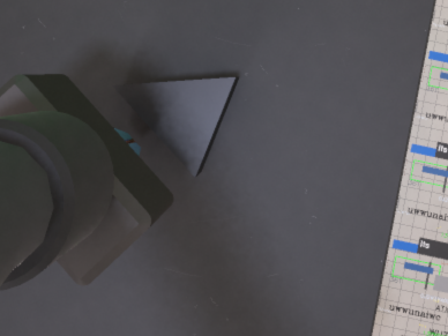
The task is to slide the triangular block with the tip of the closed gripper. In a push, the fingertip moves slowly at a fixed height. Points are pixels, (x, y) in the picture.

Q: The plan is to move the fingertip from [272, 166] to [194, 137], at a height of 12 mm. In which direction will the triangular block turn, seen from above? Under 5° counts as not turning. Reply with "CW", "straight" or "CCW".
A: CW
